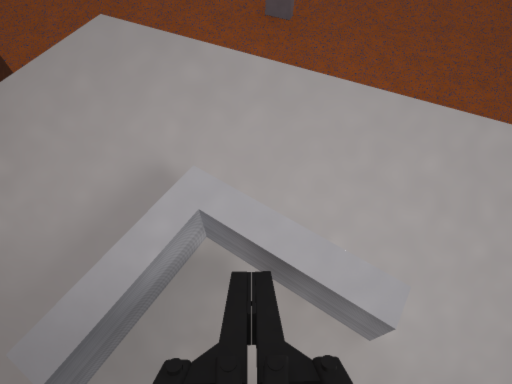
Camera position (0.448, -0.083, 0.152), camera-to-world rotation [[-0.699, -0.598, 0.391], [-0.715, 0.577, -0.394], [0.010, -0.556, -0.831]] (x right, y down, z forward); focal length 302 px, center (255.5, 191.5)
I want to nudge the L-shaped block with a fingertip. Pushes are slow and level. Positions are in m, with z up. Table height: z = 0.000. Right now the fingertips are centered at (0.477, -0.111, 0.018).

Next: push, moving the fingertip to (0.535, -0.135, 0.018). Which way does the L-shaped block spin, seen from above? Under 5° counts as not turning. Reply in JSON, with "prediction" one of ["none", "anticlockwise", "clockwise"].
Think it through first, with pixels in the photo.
The push goes from (251, 286) to (209, 178).
In the photo, it goes mostly up.
The center of mass is at (215, 262).
The push's line passes right of the center of mass.
Pushing up, right of the center of mass, turns it counterclockwise.
Answer: {"prediction": "anticlockwise"}
